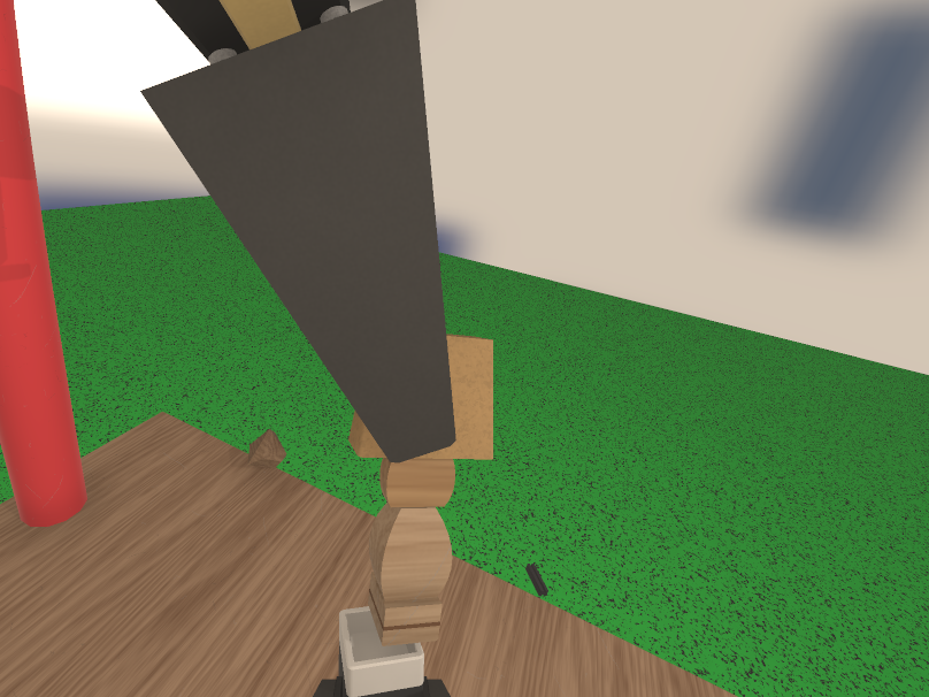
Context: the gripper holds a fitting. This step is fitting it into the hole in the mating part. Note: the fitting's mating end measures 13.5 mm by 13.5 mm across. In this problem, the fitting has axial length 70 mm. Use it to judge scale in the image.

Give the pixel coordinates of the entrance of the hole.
(379, 631)
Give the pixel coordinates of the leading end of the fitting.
(401, 623)
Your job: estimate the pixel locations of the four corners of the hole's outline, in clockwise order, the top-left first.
(346, 613), (401, 605), (416, 651), (354, 661)
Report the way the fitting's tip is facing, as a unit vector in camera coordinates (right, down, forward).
[-0.10, 0.99, 0.03]
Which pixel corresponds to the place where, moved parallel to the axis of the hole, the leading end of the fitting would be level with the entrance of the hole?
(401, 627)
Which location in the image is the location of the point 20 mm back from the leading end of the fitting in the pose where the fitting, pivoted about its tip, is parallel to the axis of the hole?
(403, 544)
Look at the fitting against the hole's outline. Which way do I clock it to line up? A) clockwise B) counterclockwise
A
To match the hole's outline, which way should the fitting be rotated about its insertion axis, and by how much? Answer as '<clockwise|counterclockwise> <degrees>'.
clockwise 3
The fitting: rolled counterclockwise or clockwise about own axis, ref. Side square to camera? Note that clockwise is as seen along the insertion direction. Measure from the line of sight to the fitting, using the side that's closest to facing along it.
counterclockwise
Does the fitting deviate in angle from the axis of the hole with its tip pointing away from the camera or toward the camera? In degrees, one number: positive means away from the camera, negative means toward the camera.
-4
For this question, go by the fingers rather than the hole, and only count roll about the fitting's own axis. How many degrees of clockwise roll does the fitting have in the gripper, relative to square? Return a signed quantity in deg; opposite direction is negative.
-14
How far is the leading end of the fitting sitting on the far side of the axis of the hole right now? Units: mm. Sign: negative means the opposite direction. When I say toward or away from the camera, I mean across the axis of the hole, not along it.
1
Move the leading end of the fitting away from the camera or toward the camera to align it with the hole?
toward
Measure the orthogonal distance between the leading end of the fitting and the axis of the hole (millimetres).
5
